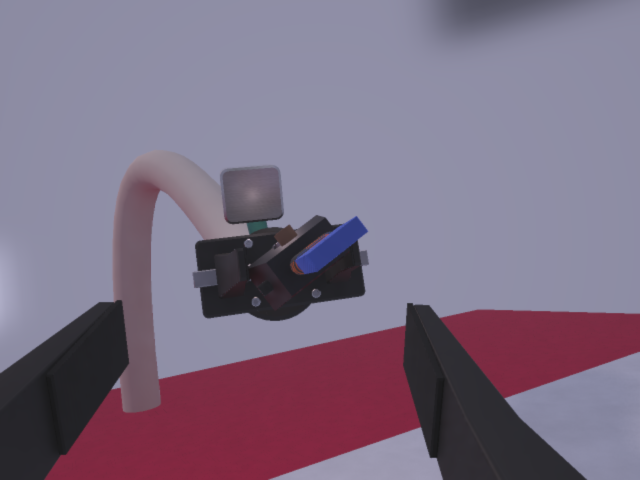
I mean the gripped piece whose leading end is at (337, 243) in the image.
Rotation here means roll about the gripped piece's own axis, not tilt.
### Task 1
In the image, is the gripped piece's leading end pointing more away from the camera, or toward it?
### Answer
Toward

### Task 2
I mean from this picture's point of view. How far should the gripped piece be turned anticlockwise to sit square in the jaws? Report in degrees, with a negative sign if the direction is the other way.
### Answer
-30

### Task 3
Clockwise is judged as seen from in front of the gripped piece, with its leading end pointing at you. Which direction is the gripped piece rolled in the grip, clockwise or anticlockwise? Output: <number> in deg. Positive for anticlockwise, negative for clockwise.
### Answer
30

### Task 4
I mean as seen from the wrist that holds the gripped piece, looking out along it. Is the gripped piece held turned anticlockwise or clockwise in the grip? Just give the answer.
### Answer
Clockwise

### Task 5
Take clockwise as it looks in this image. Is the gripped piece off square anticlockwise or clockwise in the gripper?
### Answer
Anticlockwise
